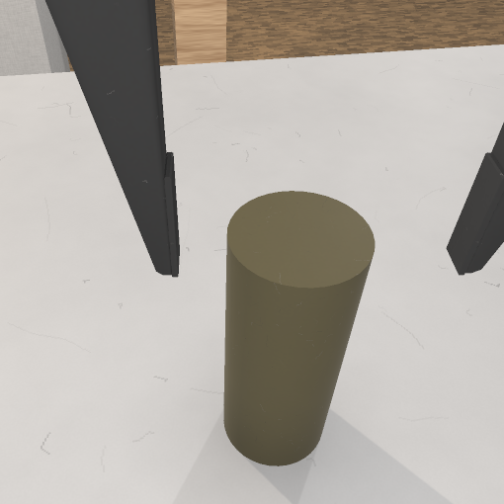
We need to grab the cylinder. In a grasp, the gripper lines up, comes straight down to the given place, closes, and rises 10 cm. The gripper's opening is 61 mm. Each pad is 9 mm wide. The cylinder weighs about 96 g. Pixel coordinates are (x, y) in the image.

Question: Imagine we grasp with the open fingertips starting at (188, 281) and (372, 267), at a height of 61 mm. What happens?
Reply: It slips out as the fingers close.
